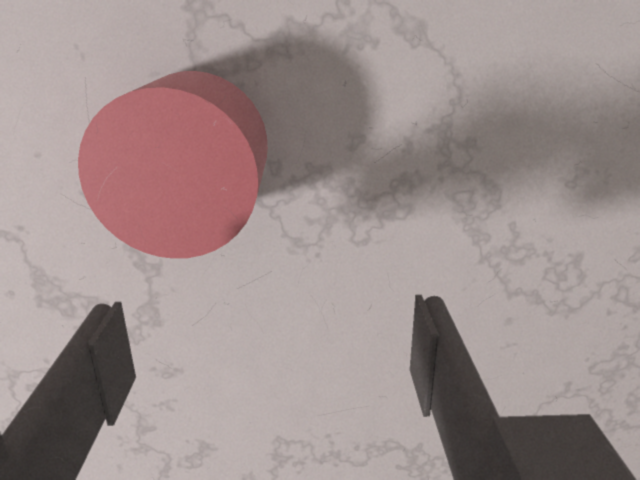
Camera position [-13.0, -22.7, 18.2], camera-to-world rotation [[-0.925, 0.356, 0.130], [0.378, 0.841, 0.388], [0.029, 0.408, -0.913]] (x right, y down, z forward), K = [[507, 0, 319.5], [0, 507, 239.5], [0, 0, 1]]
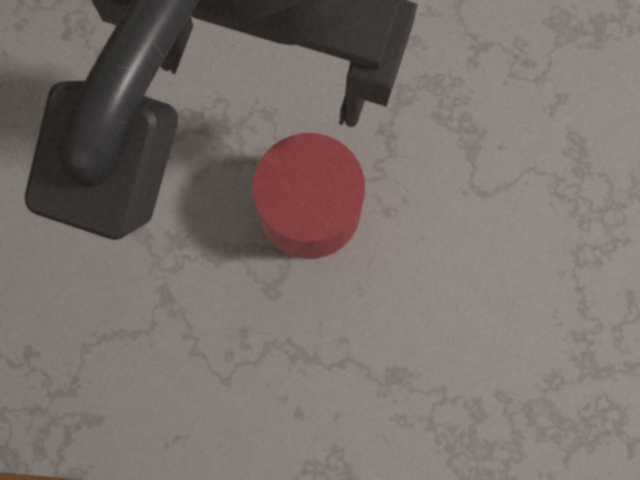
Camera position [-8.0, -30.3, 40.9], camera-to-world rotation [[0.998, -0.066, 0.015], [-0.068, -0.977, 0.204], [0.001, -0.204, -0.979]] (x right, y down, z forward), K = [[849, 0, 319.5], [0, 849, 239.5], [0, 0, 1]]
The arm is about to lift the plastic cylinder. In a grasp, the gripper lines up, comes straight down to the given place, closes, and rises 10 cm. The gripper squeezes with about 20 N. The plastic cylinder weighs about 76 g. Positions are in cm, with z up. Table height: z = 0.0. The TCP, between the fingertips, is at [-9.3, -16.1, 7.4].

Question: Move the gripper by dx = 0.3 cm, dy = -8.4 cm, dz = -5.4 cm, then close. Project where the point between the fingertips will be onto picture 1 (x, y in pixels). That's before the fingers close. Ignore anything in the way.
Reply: [151, 9]

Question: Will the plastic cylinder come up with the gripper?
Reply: No
